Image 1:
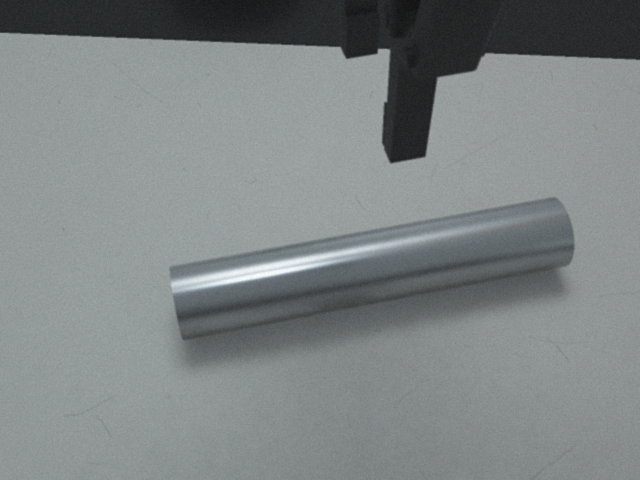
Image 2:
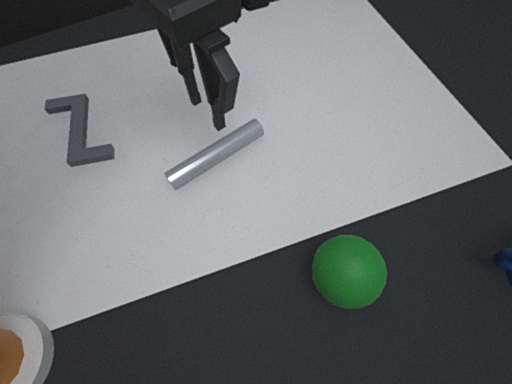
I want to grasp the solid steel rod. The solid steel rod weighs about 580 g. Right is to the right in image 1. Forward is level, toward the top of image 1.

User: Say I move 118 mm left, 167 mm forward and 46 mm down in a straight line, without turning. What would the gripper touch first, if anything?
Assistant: Nothing
